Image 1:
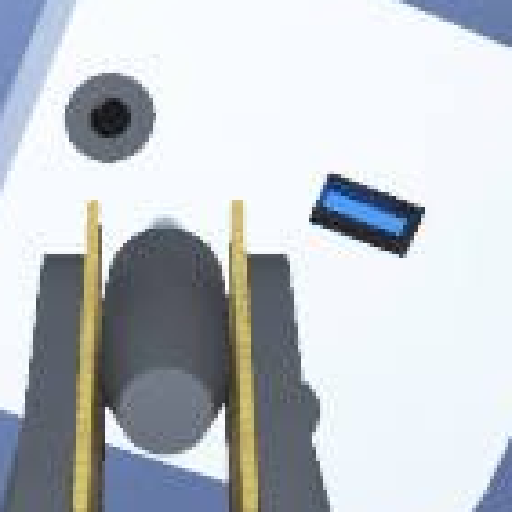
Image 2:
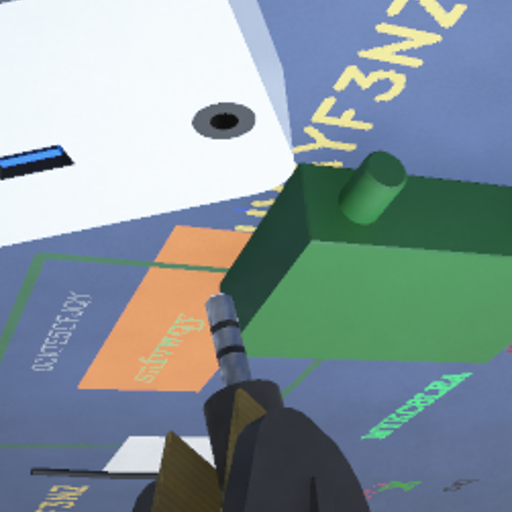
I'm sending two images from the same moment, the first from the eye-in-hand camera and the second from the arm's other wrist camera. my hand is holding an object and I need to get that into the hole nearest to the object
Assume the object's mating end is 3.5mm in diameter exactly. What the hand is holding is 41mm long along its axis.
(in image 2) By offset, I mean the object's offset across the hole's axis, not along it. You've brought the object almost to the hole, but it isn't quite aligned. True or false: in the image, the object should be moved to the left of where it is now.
False
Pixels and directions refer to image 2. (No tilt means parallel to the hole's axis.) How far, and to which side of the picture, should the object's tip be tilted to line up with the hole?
8.3° to the right
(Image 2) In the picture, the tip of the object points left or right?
left
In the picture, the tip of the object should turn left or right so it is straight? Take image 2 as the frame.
right
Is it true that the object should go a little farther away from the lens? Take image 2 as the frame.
Yes
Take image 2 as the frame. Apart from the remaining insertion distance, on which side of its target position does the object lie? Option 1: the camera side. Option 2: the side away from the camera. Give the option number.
1
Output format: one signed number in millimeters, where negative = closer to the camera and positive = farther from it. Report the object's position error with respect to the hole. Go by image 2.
-3.1
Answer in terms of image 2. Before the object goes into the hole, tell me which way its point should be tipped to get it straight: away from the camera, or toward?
Toward
